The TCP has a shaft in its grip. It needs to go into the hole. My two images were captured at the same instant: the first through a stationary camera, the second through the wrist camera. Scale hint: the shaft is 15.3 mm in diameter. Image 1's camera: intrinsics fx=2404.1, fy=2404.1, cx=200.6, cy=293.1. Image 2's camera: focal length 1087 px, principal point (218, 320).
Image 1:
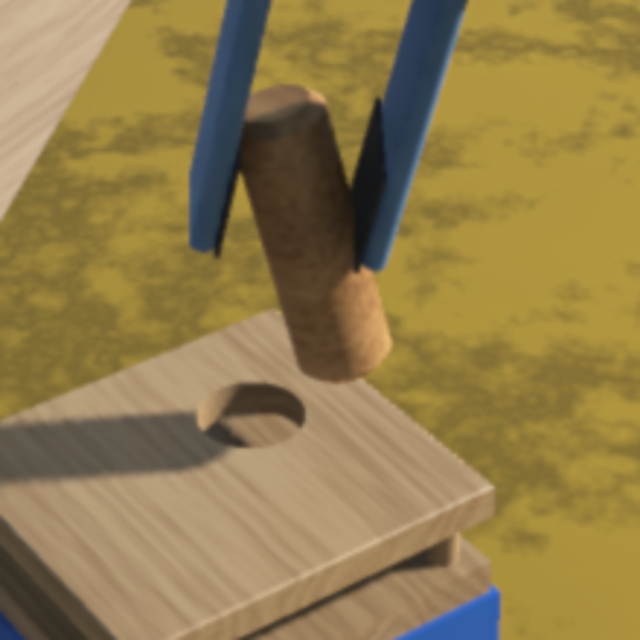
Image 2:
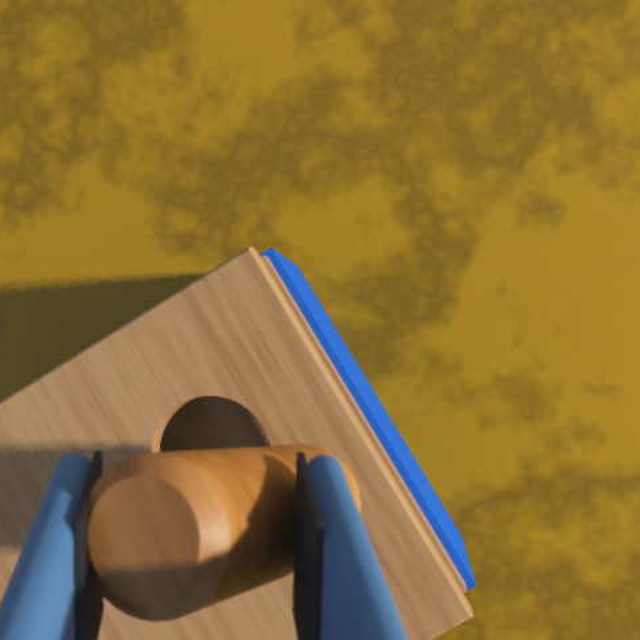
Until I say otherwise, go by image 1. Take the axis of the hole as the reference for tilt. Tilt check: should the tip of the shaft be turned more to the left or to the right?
left

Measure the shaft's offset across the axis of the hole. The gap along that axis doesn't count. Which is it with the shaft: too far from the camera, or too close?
Too close to the camera, 3.3 mm.

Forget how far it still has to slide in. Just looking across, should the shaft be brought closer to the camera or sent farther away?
farther away

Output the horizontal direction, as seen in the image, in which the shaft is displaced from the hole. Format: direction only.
right

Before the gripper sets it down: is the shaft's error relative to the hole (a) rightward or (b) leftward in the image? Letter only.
a

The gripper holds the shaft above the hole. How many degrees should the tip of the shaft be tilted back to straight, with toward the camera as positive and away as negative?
-3°

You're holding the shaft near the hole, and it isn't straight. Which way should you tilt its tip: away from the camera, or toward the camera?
away
